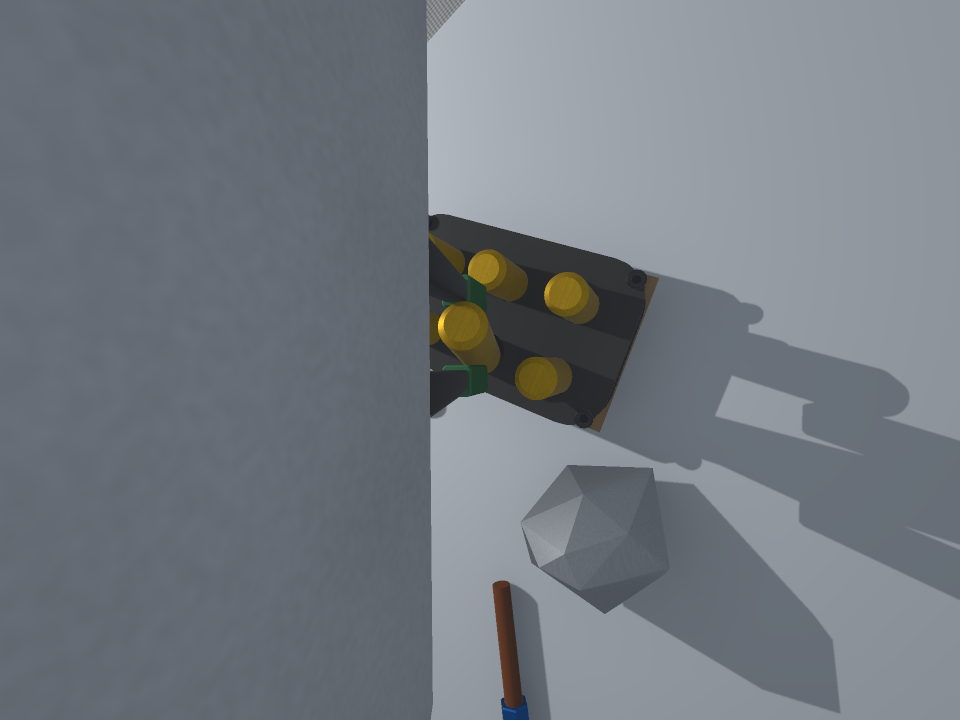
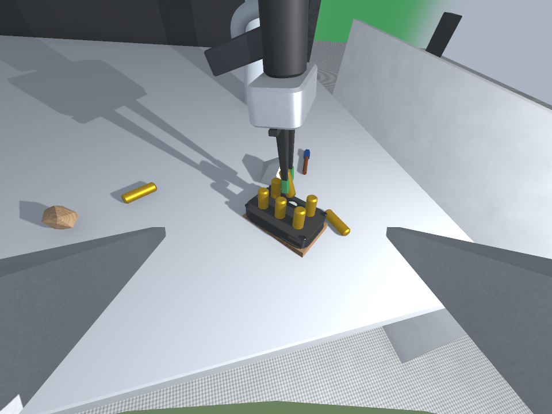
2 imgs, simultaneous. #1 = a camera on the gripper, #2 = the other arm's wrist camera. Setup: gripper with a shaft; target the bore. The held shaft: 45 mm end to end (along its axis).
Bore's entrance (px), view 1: (486, 350)
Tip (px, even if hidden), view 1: (482, 356)
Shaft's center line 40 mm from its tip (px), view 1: (464, 328)
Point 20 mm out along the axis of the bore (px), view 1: (467, 349)
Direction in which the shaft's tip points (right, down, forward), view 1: [0.15, 0.21, 0.97]
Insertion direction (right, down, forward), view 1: [0.39, 0.02, 0.92]
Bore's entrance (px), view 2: (291, 203)
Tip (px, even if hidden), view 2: (291, 194)
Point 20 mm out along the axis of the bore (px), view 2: (293, 192)
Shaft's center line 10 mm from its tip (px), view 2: (289, 190)
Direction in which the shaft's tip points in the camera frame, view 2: [0.24, 0.63, 0.74]
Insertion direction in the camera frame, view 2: [-0.05, 0.73, 0.68]
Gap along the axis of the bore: 1.36 cm
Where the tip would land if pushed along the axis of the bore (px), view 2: (290, 202)
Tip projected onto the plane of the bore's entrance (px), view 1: (494, 356)
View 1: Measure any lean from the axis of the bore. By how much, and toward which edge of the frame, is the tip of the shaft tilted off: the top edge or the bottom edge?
11.5° toward the bottom edge
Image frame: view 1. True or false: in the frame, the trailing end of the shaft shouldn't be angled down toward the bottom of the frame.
False
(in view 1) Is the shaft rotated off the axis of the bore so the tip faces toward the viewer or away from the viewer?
Away
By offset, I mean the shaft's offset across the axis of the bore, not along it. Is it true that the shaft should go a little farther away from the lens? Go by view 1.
Yes
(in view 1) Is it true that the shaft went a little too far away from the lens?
No
